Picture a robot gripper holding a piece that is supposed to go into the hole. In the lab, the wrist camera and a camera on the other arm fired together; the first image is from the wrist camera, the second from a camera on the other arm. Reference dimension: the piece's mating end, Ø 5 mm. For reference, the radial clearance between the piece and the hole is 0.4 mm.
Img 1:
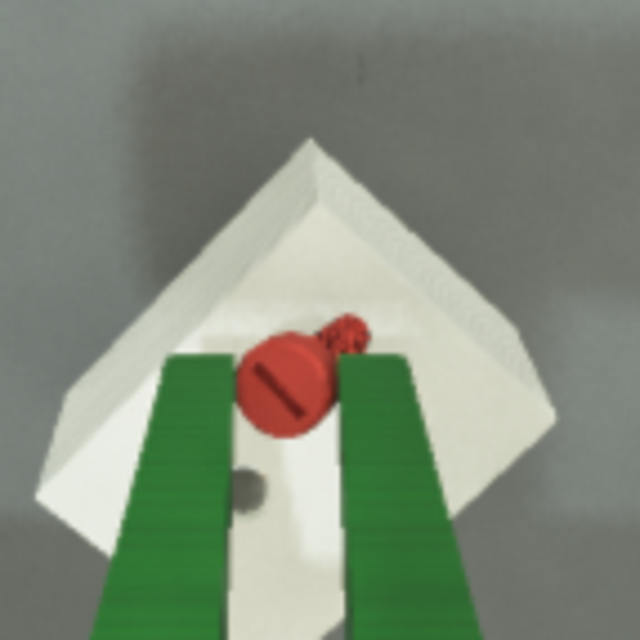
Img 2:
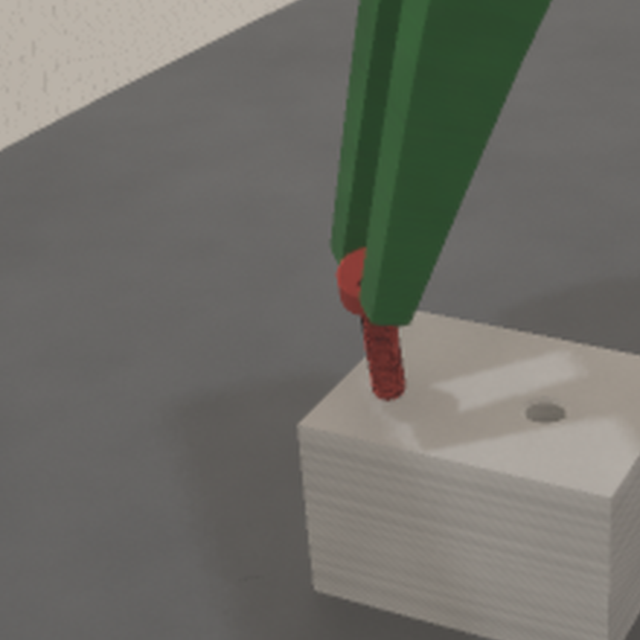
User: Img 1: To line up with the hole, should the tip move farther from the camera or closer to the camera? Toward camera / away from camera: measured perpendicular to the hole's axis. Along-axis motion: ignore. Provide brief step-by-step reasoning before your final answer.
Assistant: Img 1: tip at (349, 335), hole at (242, 493)
Img 2: tip at (389, 388), hole at (545, 409)
Let g be the gap along the axis, d the offset away from img 1's camera, and s the offset to the right in img 1
s ≈ 12.8 mm
In img 1 it looks -17.3 mm out along the axis: 0.46 g + 0.88 d - 0.07 s = -17.3
In img 2 it looks 3.0 mm out along the axis: 0.85 g + 0.21 d + 0.48 s = 3.0
Solving: g = 1.0 mm, d = -19.2 mm
=> farther
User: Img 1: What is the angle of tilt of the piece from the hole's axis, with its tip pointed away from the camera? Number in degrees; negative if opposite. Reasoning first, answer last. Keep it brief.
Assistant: Tip at (349, 335)
20 mm back along its center line: (295, 378)
If it were straight, that would be at (361, 411)
The difference has a component of 30.9 px closer to the camera
At about 9.58 px/mm, that's 30.9 / 9.58 = 3.2 mm
Its back end leans asin(3.2 / 20) = 9° that way, so its tip points farther from the camera
=> 9
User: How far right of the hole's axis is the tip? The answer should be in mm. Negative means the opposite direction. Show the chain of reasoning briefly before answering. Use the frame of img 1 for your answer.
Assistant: Tip at (349, 335), hole at (242, 493)
Gap along the axis ≈ 0.9 mm
Pushed straight in, it lands at (349, 332)
Its miss has a component of 115.0 px right
Scale that way ≈ 8.96 px/mm
Offset = 115.0 / 8.96 = 12.8 mm
=> 12.8
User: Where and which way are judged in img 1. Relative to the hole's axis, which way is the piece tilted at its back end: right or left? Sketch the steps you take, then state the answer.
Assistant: Tip at (349, 335)
20 mm back along its center line: (295, 378)
If it were straight, that would be at (361, 411)
The difference has a component of 64.6 px left
At about 10.45 px/mm, that's 64.6 / 10.45 = 6.2 mm
Its back end leans asin(6.2 / 20) = 18° that way, so its tip points right
=> left
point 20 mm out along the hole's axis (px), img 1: (240, 585)
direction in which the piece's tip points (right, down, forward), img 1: [0.30, -0.20, 0.93]
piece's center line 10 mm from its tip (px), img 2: (382, 343)
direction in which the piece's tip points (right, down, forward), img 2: [-0.04, 0.64, 0.77]
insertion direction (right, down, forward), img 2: [-0.04, 0.87, 0.50]
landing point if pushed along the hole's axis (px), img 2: (389, 394)
